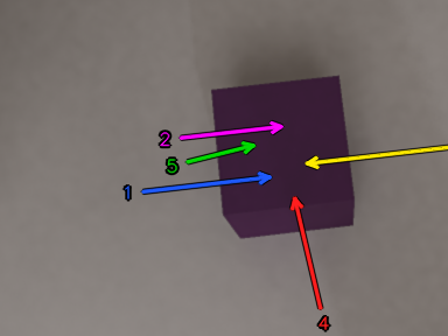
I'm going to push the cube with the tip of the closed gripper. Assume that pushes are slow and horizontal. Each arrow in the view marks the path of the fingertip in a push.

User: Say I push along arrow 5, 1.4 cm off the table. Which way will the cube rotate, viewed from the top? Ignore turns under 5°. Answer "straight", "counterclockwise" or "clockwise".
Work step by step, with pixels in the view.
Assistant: The push goes from (187, 161) to (253, 145).
In the view, it goes mostly right.
The center of mass is at (286, 162). Projected to the push's height, it's at (288, 169).
The push's line passes above the center of mass.
Pushing right, above the center of mass, turns it clockwise.
Answer: clockwise
